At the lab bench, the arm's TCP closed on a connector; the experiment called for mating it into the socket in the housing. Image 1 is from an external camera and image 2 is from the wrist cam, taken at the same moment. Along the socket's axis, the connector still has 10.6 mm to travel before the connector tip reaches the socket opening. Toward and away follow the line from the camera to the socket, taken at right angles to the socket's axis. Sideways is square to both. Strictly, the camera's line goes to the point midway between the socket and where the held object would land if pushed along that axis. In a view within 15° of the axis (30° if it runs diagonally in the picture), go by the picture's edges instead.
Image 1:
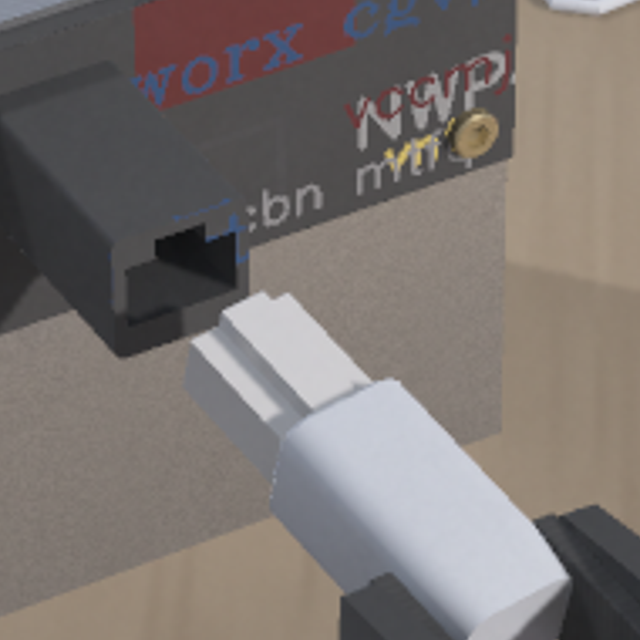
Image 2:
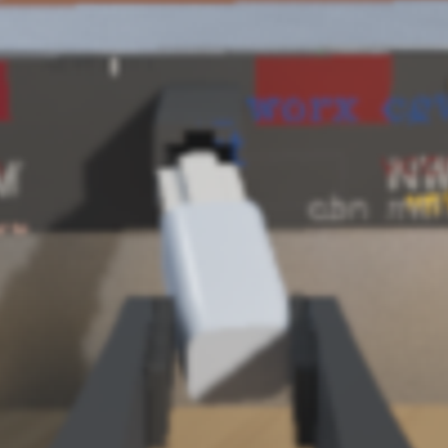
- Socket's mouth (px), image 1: (181, 279)
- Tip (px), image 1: (233, 338)
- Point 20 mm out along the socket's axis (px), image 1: (284, 391)
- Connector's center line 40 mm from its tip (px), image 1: (498, 624)
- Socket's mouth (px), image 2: (199, 164)
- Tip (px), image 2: (196, 184)
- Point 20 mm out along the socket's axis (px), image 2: (196, 205)
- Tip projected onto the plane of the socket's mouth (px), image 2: (198, 164)
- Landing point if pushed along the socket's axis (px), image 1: (180, 280)
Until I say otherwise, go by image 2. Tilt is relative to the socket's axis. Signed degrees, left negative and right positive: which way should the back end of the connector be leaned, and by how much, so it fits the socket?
-10°
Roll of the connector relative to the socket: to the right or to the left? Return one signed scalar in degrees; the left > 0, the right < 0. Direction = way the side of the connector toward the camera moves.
-1
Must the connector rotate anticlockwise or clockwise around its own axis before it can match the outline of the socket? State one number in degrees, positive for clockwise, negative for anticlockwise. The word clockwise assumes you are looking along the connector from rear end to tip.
-1
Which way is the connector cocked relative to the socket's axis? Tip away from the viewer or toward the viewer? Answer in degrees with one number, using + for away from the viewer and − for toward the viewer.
-13
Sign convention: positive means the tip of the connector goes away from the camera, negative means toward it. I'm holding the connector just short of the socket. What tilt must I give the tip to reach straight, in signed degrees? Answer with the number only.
13
